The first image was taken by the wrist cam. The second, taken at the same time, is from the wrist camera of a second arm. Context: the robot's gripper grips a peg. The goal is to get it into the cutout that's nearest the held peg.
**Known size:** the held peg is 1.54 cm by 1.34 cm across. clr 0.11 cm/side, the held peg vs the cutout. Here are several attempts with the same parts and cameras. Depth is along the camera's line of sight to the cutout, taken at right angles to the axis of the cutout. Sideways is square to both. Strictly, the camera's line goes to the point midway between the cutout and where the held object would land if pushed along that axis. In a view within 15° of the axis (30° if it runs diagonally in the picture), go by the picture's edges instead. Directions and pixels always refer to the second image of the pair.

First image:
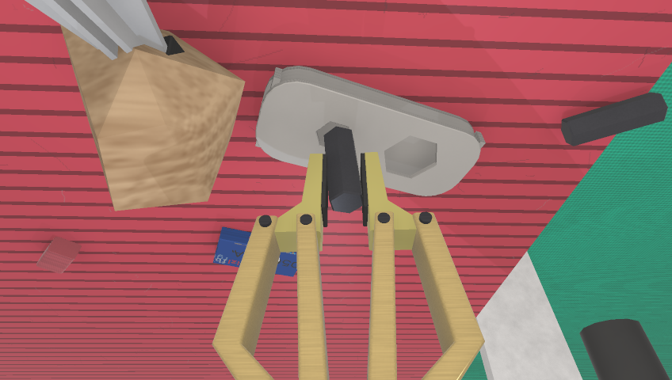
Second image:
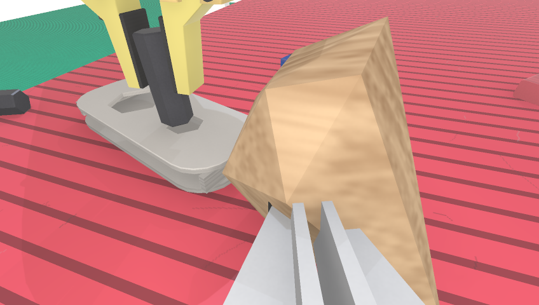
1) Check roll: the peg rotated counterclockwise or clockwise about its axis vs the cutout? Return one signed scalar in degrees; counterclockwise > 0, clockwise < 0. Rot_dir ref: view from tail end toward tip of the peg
+1.7
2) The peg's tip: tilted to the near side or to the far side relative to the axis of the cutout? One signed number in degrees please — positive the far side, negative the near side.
-3.9
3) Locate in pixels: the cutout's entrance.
(185, 123)

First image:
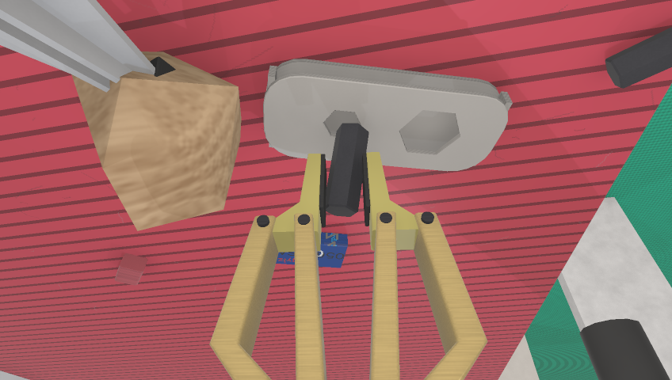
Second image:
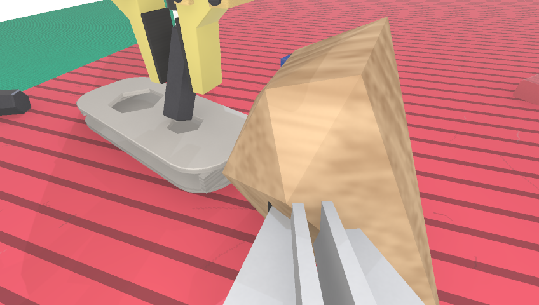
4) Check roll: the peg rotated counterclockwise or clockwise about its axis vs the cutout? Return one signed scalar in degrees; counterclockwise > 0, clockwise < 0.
+16.6
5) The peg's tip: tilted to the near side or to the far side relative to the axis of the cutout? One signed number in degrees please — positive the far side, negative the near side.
-4.6
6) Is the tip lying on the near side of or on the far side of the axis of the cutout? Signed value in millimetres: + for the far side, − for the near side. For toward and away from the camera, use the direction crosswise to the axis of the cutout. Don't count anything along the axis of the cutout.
+4
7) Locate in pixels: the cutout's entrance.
(185, 123)

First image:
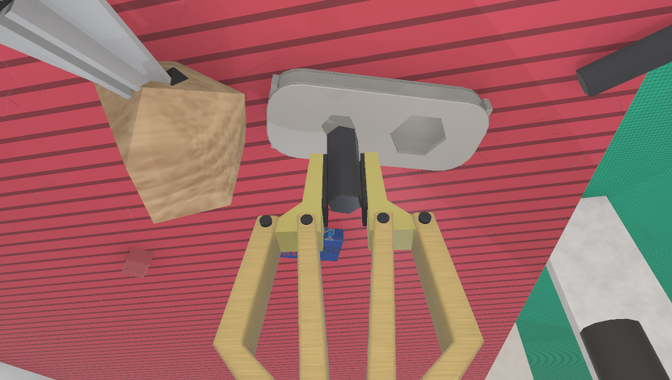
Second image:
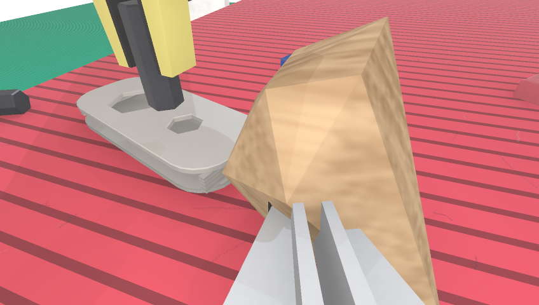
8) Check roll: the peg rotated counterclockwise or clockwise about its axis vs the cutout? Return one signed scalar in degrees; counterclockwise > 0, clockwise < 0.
-8.0
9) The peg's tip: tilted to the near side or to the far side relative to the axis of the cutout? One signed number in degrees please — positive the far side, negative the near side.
-1.4
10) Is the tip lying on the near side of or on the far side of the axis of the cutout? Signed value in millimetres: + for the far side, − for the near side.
-2
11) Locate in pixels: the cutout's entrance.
(185, 123)
